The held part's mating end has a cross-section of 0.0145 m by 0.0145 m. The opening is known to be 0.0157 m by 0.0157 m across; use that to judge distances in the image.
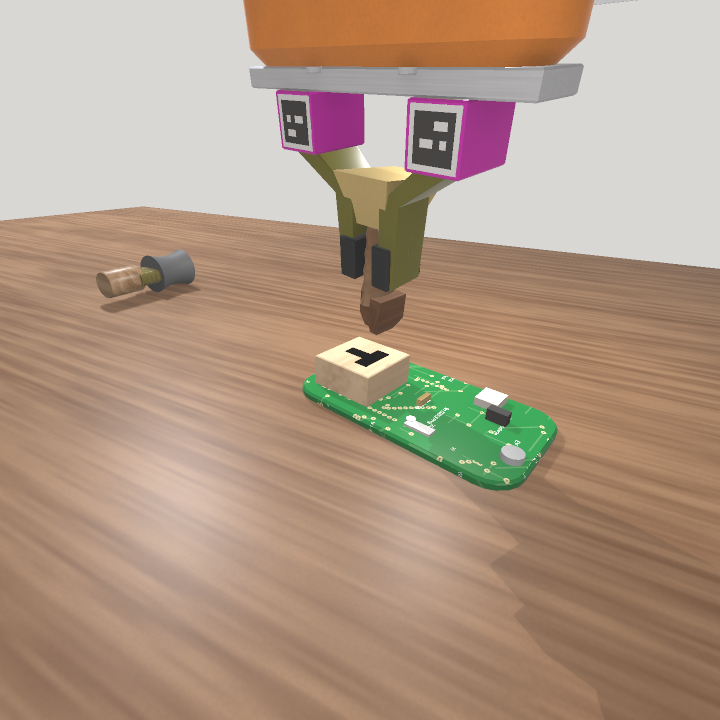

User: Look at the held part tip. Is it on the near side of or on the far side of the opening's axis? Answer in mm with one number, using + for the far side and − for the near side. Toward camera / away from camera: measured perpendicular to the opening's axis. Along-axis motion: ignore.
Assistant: -0.4
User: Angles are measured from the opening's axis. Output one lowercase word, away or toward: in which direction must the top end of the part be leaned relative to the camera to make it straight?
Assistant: away
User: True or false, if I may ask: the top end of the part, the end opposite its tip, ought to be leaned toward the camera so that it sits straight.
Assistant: False
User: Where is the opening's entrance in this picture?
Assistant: (363, 354)
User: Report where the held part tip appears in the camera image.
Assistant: (375, 327)
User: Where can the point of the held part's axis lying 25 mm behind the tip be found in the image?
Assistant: (381, 265)
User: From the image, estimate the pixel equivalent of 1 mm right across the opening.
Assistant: 2.4
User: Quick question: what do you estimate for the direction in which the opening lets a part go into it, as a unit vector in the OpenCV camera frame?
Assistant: [-0.03, 0.90, 0.45]
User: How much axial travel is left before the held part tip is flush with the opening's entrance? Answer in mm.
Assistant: 12.4 mm
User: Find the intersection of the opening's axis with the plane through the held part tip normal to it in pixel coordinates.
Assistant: (364, 326)
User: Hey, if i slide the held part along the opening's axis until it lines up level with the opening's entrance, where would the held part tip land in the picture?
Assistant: (374, 355)
